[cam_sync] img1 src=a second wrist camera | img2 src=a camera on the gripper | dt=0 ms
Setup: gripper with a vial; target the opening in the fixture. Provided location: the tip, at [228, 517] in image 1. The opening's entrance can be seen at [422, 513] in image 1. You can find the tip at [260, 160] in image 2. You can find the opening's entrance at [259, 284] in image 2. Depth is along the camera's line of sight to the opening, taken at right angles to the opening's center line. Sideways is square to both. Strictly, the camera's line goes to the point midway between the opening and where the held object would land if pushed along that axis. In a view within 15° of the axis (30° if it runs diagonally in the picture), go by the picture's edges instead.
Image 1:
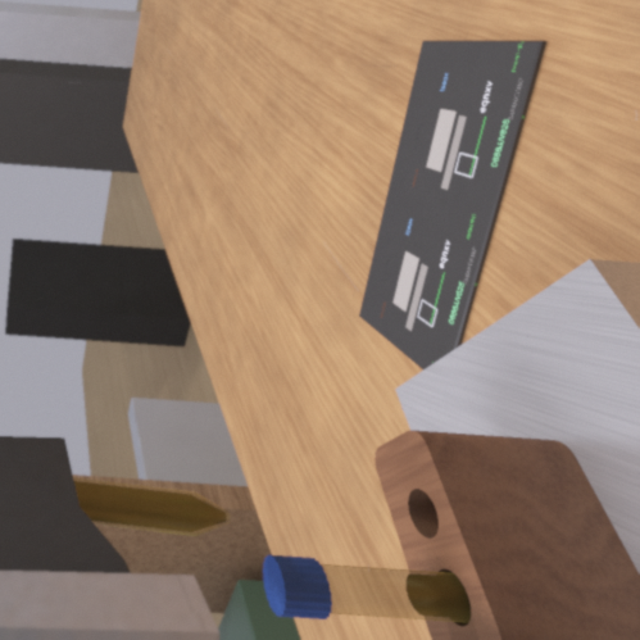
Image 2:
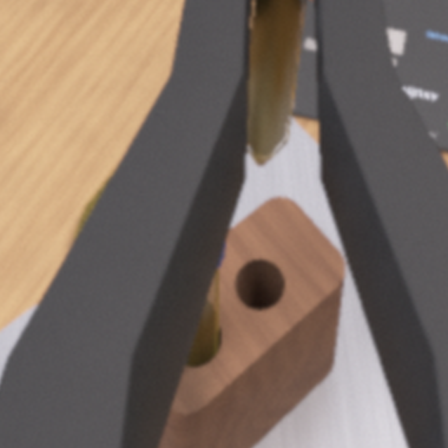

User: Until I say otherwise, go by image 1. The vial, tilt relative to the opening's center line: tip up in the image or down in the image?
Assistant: Down
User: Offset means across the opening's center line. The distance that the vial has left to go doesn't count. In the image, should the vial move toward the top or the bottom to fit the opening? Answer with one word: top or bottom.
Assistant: top
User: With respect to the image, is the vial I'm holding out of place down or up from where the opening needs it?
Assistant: down
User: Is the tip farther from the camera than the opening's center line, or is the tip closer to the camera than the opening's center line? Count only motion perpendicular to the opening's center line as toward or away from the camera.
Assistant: Closer
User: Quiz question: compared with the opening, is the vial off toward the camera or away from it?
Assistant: Toward it
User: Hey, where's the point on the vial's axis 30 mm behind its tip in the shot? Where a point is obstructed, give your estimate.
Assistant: [94, 501]
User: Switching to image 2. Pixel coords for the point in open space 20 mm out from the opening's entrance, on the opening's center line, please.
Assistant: [262, 224]
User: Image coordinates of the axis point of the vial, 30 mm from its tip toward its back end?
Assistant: [274, 40]
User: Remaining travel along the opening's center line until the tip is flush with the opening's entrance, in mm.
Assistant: 47.1 mm
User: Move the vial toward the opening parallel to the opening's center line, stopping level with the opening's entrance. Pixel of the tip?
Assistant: [253, 312]
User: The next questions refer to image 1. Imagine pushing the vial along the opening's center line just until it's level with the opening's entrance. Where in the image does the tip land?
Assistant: [439, 531]
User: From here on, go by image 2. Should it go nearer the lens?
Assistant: No
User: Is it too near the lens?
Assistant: Yes
